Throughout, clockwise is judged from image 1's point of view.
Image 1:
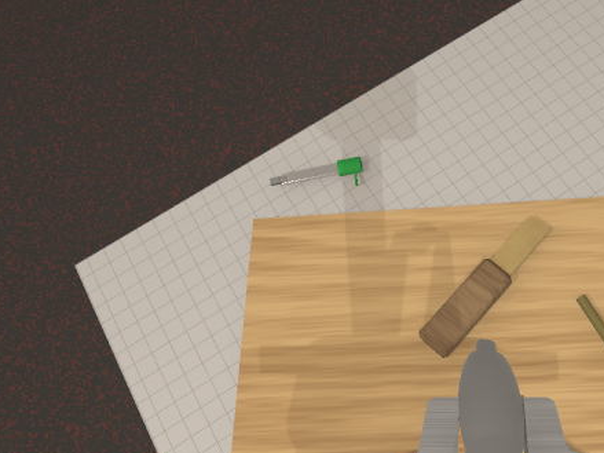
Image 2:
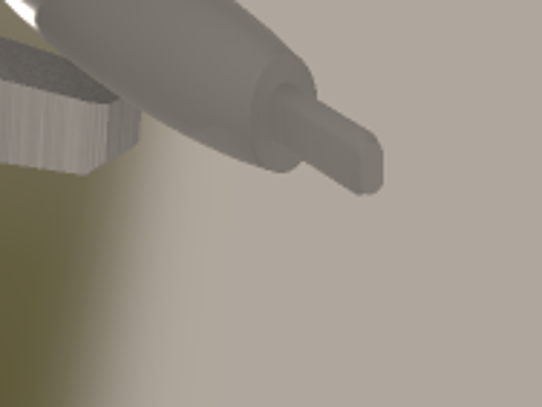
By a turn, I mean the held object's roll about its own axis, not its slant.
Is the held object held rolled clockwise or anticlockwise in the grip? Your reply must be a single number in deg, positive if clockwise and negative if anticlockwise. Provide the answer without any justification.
10.0
